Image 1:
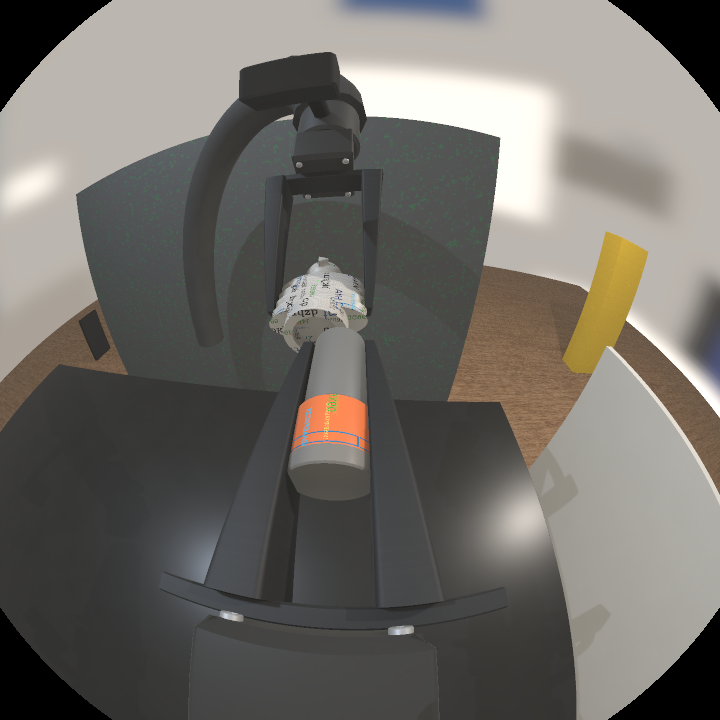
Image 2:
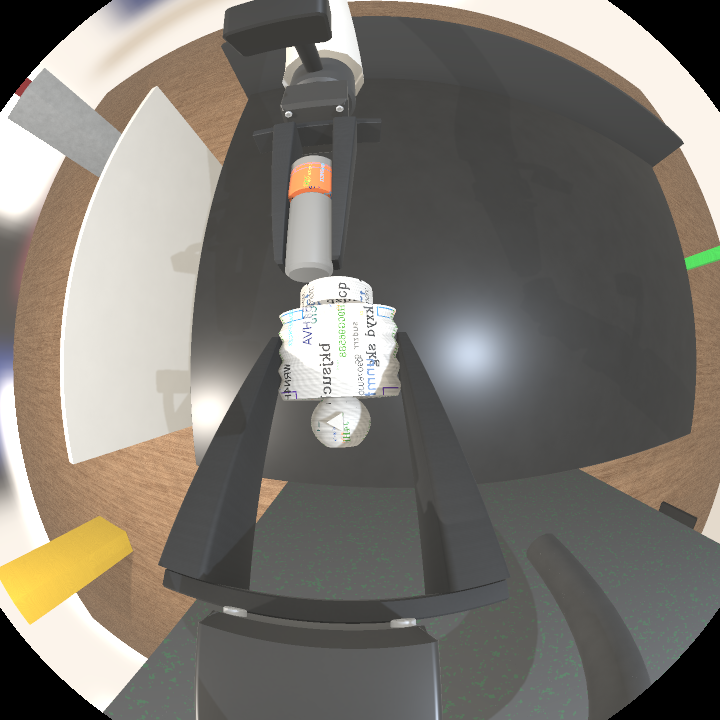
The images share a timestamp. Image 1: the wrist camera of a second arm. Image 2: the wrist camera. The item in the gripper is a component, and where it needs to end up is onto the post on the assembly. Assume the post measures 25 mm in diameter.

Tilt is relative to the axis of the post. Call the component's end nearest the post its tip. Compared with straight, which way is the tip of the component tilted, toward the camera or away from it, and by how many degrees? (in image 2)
Away from the camera, 7°
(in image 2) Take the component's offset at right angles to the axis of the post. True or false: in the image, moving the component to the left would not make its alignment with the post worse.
True
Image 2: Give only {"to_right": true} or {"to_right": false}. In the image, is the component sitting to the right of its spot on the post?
{"to_right": true}
